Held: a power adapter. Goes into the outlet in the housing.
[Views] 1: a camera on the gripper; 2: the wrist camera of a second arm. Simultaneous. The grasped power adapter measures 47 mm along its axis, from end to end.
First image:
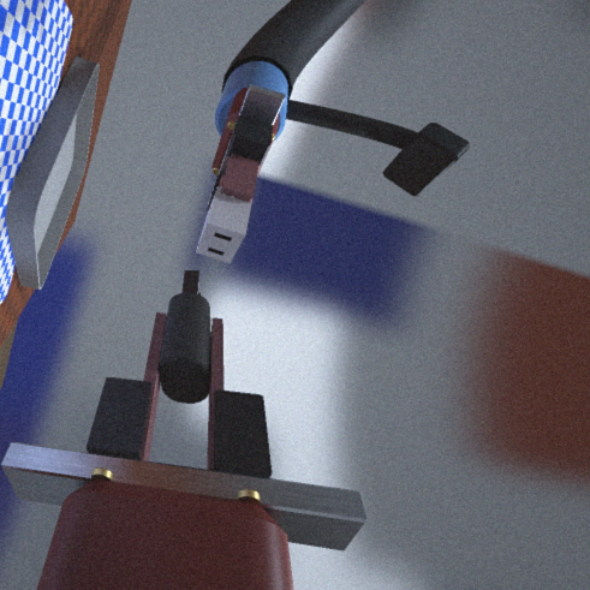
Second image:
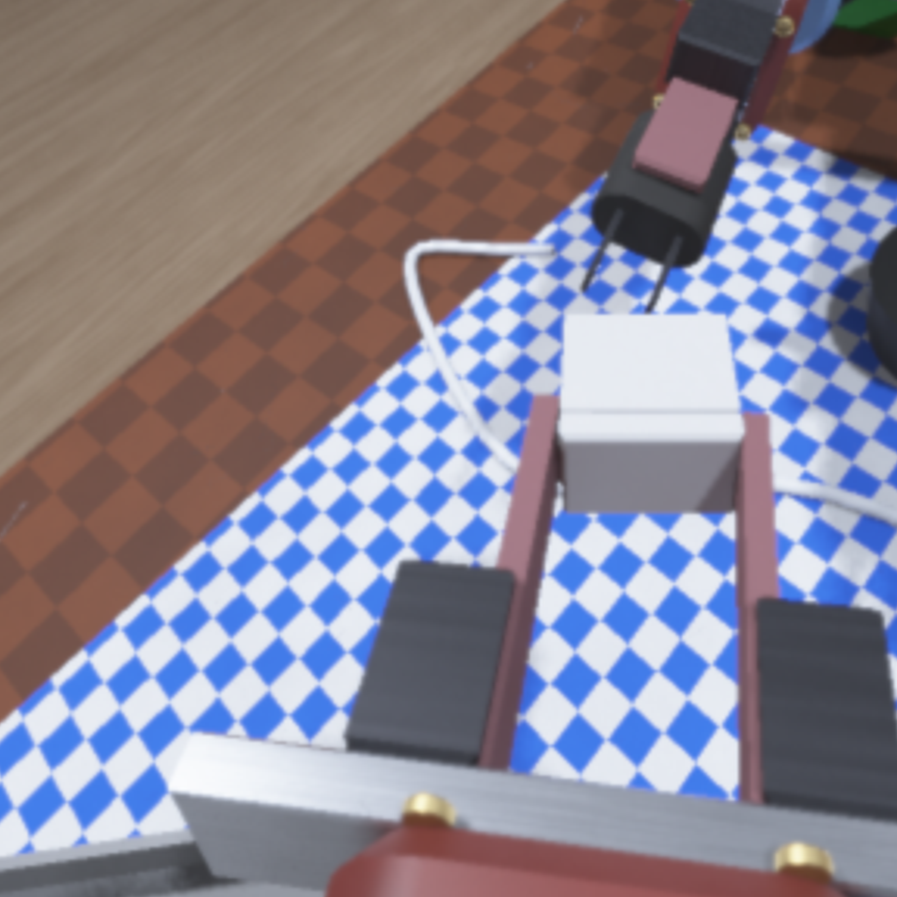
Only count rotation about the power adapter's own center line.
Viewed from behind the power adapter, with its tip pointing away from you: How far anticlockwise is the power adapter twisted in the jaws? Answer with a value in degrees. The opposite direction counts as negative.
5
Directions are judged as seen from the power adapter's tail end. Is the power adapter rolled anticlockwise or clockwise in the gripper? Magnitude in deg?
Anticlockwise, 5°
